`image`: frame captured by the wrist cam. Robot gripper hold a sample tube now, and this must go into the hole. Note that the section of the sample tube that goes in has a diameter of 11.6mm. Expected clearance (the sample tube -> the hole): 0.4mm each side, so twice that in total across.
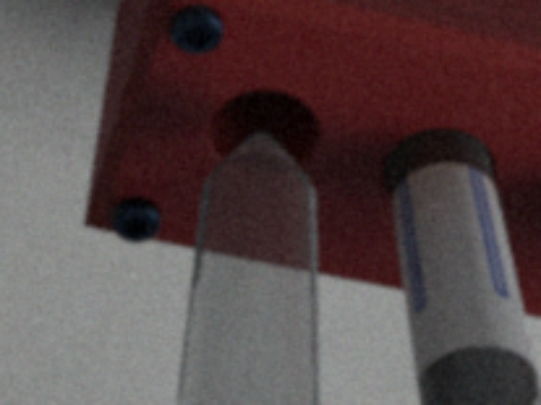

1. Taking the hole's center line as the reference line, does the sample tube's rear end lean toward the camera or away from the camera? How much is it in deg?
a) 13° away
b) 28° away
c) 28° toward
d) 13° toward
d
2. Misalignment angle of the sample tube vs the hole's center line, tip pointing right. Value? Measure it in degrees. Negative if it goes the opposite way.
2
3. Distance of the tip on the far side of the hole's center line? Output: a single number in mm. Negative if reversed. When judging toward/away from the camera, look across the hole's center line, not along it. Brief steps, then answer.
Tip at (261, 144), hole at (263, 135)
Gap along the axis ≈ 5.0 mm
Pushed straight in, it lands at (260, 111)
Its miss has a component of 24.1 px toward the camera
Scale that way ≈ 6.83 px/mm
Offset = 24.1 / 6.83 = 3.5 mm
Answer: -3.5
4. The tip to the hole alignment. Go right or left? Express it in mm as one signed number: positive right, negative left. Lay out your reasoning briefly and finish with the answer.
Tip at (261, 144), hole at (263, 135)
Gap along the axis ≈ 5.0 mm
Pushed straight in, it lands at (260, 111)
Its miss has a component of 2.7 px left
Scale that way ≈ 8.8 px/mm
Offset = 2.7 / 8.8 = 0.3 mm
Answer: 0.3
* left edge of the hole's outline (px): (209, 135)
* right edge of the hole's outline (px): (318, 134)
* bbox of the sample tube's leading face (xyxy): [248, 132, 274, 156]
